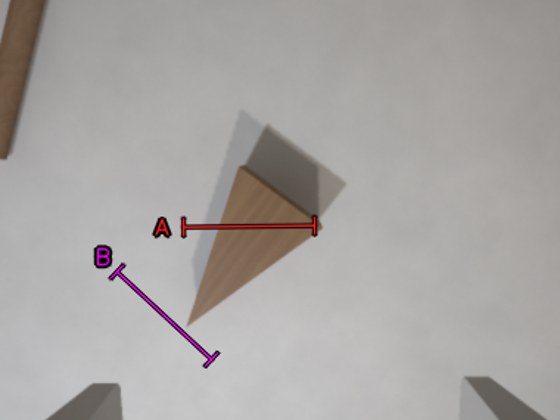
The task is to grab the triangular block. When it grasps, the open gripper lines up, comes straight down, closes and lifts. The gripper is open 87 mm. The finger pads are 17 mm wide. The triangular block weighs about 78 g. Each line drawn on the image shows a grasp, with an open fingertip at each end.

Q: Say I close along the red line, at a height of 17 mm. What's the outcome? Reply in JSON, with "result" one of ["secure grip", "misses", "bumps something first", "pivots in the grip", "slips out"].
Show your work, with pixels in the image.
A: Open fingertips: [183, 227] and [314, 225]
Way in: a finger hits the triangular block at [323, 228].
Answer: {"result": "bumps something first"}
